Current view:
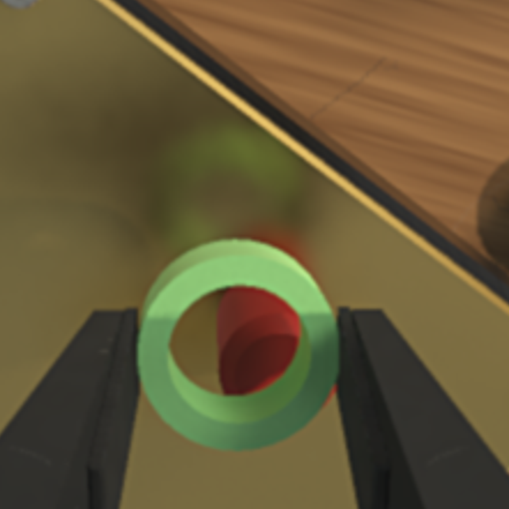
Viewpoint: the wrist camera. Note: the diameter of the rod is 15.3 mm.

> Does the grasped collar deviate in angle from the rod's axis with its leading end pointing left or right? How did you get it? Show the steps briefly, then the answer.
Leading end at (233, 332)
10 mm back along its center line: (239, 355)
If it were straight, that would be at (236, 363)
The difference has a component of 4.5 px right
At about 9.09 px/mm, that's 4.5 / 9.09 = 0.5 mm
Its back end leans asin(0.5 / 10) = 3° that way, so its leading end points left
So: Left
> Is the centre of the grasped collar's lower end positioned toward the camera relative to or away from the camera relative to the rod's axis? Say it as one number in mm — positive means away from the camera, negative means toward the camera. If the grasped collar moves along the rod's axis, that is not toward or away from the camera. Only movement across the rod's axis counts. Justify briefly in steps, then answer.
Leading end at (233, 332), rod at (279, 376)
Gap along the axis ≈ 4.5 mm
Pushed straight on, it lands at (232, 320)
Its miss has a component of 61.7 px toward the camera
Scale that way ≈ 7.62 px/mm
Offset = 61.7 / 7.62 = 8.1 mm
So: -8.1
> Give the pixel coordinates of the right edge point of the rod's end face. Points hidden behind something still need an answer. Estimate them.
(324, 370)
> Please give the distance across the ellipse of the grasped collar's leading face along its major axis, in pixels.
189 px
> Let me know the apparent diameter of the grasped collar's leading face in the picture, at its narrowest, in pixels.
181 px
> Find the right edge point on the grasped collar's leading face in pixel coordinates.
(327, 319)
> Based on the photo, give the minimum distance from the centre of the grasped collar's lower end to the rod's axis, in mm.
9.4 mm
